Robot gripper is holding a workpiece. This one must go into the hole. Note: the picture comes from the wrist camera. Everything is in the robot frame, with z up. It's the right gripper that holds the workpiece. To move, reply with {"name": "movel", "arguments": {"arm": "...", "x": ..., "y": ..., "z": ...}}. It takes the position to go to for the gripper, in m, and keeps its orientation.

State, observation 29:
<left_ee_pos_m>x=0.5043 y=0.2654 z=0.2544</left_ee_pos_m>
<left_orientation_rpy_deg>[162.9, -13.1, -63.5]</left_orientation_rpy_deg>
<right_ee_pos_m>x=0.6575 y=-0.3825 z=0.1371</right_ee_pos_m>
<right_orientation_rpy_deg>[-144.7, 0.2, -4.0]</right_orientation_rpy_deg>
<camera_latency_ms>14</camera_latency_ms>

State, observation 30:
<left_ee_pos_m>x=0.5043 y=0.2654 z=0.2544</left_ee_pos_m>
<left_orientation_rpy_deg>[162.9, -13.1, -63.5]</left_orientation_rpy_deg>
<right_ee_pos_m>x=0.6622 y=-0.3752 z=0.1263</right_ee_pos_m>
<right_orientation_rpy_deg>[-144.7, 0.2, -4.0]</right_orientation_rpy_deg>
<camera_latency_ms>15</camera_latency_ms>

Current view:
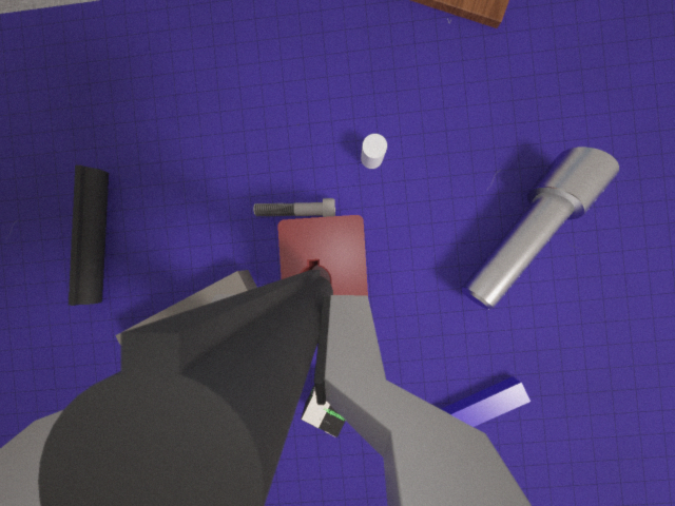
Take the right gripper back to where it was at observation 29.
{"name": "movel", "arguments": {"arm": "right", "x": 0.6575, "y": -0.3825, "z": 0.1371}}
